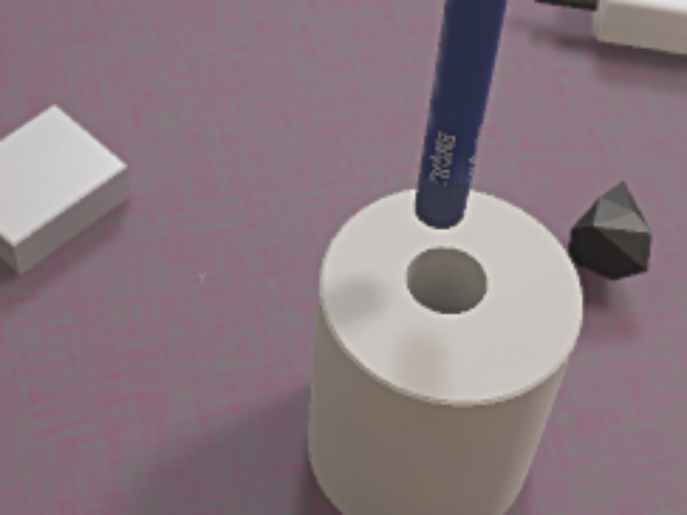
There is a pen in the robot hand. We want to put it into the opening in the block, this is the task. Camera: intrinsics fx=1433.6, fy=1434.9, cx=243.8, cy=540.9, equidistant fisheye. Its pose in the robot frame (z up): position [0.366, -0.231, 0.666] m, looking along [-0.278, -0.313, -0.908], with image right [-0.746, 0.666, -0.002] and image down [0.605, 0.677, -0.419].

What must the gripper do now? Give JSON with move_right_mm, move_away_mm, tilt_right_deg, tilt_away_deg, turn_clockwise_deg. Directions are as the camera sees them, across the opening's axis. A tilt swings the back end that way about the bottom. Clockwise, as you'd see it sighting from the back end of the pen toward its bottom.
{"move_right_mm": 3.8, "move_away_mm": -2.2, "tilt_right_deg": 0, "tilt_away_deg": 0, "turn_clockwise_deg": 0}
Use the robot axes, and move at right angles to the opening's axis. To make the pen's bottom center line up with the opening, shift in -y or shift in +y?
+y
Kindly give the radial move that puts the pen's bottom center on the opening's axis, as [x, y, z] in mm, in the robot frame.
[-0.4, 4.4, 0.0]
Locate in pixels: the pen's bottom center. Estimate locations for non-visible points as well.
(438, 212)
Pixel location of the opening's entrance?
(446, 280)
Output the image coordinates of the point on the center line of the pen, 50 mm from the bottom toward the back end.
(474, 12)
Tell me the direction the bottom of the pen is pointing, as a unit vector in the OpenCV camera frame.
[0.00, 0.42, 0.91]
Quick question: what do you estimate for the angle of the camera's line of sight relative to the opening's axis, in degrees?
36 deg
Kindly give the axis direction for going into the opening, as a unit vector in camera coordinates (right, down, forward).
[0.00, 0.42, 0.91]
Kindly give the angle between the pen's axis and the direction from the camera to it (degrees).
39 deg
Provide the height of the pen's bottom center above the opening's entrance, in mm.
16.7 mm
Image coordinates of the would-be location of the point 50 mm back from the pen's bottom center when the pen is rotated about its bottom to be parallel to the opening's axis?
(474, 12)
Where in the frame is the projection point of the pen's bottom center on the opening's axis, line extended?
(457, 226)
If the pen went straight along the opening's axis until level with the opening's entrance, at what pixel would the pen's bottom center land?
(428, 266)
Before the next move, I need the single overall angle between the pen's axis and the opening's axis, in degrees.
0 deg
